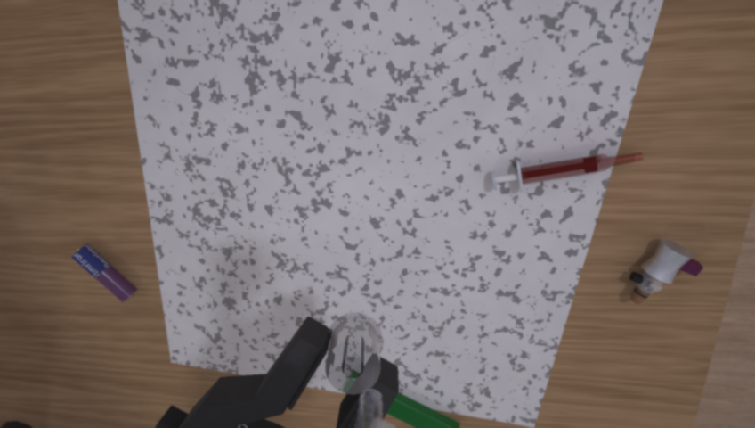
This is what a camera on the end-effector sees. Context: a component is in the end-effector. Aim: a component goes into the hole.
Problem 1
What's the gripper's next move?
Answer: Tilt the component's rear end 2 deg to the right and 8 deg further from the camera, pivoting on its tip. Shift the component 5 mm to the left and 6 mm further from the camera. Then push it straight in.
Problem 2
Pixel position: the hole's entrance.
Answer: (352, 367)
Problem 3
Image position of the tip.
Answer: (371, 401)
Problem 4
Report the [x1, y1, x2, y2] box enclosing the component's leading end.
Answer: [358, 388, 383, 413]
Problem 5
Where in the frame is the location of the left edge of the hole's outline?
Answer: (341, 367)
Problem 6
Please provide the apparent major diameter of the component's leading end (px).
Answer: 25 px
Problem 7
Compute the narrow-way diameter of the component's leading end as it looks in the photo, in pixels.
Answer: 24 px
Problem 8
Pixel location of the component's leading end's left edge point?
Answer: (358, 400)
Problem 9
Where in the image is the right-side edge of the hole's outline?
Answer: (364, 368)
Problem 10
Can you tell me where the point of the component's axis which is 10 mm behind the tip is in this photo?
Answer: (369, 416)
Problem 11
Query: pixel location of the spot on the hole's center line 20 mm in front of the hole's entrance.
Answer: (350, 398)
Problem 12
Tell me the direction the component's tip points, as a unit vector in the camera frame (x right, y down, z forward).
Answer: [0.02, 0.05, 1.00]
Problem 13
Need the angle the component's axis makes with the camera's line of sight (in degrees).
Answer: 18 deg
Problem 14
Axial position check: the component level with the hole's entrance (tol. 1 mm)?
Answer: no
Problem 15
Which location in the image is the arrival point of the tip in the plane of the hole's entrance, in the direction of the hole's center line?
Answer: (370, 350)
